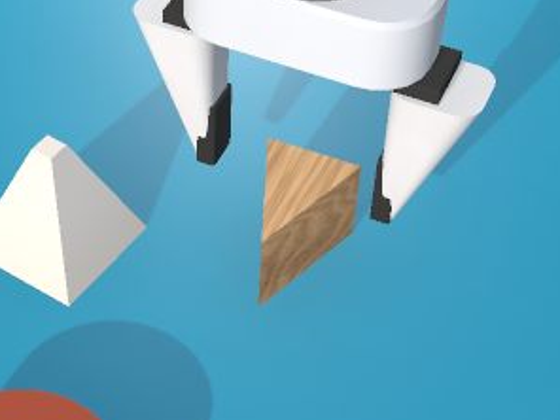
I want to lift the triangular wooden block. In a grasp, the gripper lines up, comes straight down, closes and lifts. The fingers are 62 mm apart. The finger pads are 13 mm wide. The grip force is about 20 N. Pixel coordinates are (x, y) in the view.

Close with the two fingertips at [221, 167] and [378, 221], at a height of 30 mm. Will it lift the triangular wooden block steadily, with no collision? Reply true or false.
true
